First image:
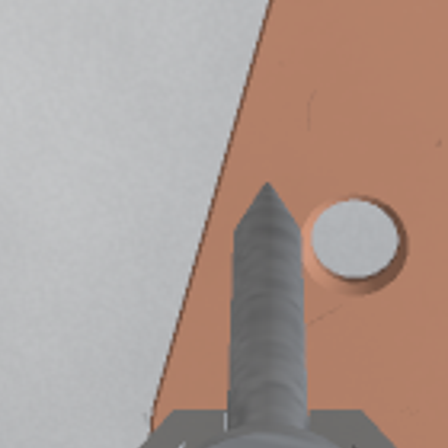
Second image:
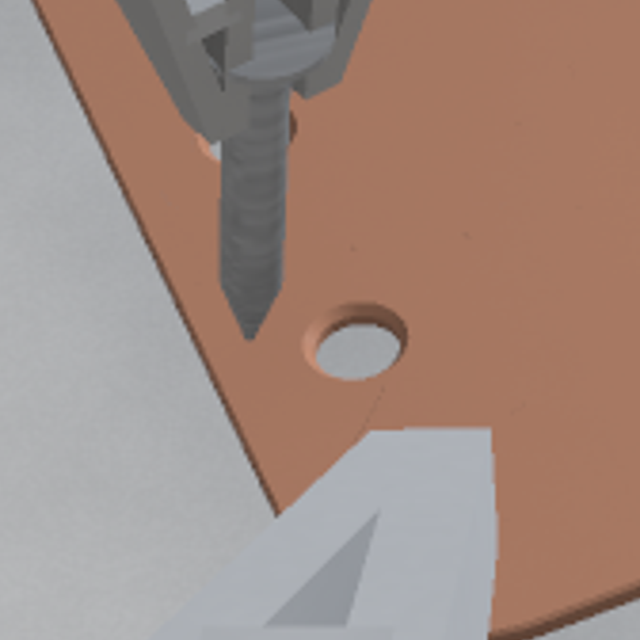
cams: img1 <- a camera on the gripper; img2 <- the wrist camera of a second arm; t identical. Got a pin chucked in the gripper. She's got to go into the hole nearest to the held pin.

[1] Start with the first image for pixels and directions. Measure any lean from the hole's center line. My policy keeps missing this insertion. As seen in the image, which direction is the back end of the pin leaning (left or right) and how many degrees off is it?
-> Right, 7 degrees
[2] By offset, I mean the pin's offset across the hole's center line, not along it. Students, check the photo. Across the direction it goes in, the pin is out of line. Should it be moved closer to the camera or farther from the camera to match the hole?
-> Farther
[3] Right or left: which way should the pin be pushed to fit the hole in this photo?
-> It should be pushed to the right.
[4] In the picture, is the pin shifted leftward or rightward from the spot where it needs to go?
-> It's shifted leftward.
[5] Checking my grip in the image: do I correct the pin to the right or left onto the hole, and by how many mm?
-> Right, 9.0 mm
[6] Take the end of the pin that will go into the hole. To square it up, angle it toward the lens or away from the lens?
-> Away from the lens
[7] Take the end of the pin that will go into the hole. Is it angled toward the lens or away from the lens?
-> Toward the lens
